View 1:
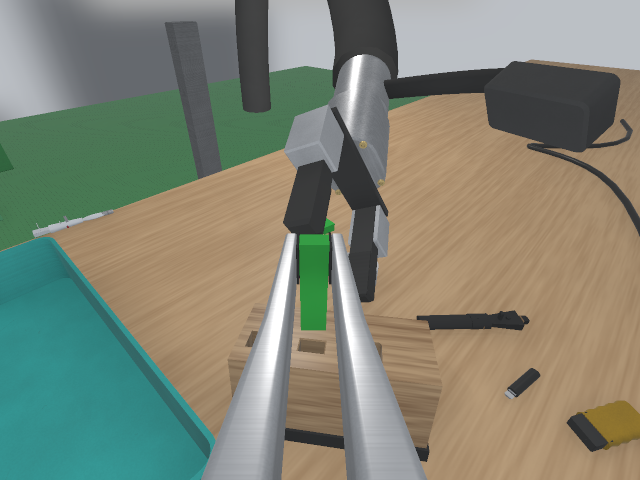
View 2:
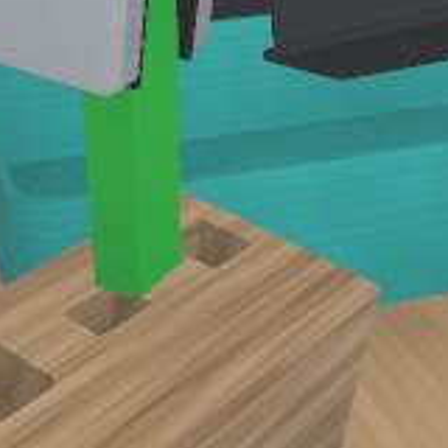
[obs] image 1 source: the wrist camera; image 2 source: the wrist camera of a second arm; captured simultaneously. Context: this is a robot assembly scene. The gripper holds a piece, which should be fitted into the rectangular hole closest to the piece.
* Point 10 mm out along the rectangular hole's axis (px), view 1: [312, 329]
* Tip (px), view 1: [313, 324]
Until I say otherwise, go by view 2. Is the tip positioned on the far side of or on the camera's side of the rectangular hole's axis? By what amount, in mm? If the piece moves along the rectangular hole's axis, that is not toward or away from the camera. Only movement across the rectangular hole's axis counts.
Camera's side, 3.2 mm
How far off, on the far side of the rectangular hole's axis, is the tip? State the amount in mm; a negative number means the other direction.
-3.2
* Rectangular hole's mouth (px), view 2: [107, 305]
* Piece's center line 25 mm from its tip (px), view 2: [132, 114]
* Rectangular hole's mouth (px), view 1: [311, 345]
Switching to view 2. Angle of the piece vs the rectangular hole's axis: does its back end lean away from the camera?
Yes
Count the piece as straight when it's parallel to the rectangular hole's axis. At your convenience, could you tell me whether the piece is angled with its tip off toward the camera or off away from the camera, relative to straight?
Toward
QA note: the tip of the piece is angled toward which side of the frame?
Right
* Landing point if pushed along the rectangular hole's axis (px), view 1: [313, 338]
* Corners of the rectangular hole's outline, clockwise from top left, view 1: [300, 338], [325, 341], [323, 353], [297, 350]
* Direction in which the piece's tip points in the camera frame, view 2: [0.01, 0.85, 0.53]
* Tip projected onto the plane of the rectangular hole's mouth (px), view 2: [135, 319]
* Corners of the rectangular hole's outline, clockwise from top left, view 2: [61, 310], [114, 278], [152, 299], [100, 333]
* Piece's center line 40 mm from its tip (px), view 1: [314, 258]
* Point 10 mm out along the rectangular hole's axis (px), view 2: [111, 251]
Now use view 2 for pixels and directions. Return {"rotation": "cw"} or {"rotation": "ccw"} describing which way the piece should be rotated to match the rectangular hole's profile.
{"rotation": "cw"}
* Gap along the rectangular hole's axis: 8.5 mm
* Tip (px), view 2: [139, 273]
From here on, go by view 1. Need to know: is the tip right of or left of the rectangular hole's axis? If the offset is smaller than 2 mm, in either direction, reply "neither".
neither
